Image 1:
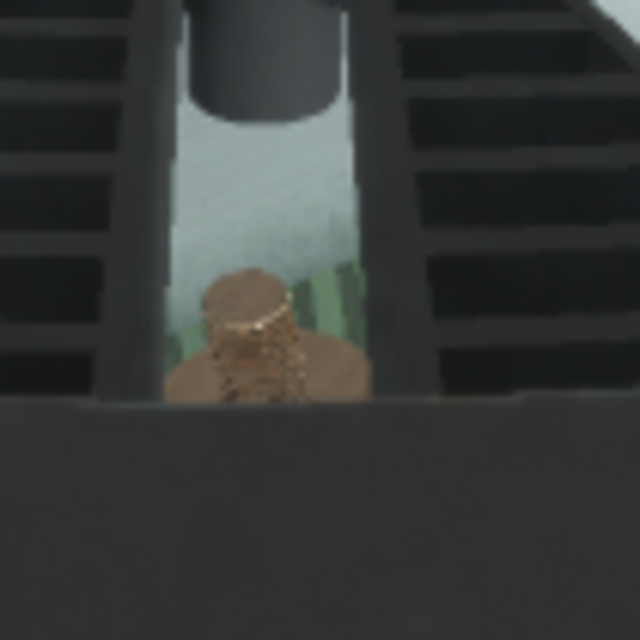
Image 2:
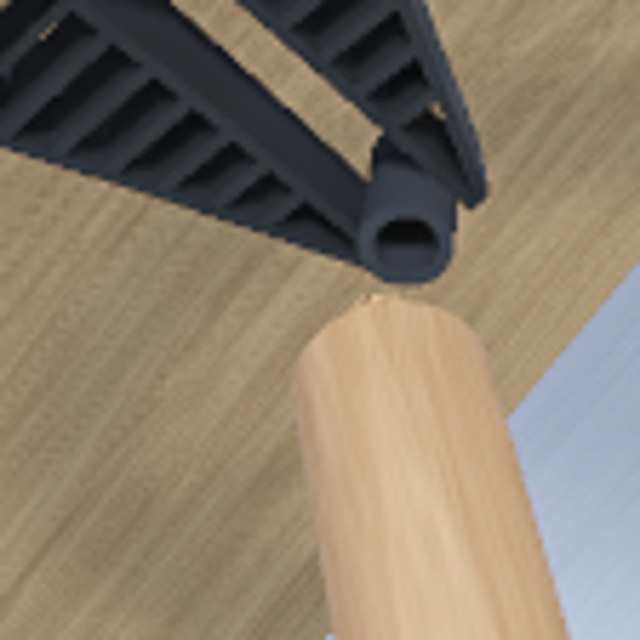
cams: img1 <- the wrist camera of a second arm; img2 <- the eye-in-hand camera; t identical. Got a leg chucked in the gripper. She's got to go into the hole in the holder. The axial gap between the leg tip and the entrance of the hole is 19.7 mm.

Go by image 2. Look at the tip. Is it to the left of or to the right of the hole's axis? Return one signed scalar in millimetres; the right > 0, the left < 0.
-2.7
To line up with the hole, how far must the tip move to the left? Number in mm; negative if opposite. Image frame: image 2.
-2.7
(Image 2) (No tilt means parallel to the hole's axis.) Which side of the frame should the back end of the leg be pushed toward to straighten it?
Left
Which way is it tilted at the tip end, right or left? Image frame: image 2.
left
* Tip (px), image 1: x=244, y=295
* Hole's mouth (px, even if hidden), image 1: x=263, y=88
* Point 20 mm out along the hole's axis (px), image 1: x=265, y=285
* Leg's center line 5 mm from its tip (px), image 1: x=252, y=336
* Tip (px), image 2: x=376, y=320
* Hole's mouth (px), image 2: x=406, y=245
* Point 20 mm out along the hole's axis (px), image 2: x=398, y=323
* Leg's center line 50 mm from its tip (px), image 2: x=437, y=584
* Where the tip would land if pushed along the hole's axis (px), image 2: x=385, y=243
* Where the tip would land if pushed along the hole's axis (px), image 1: x=240, y=99
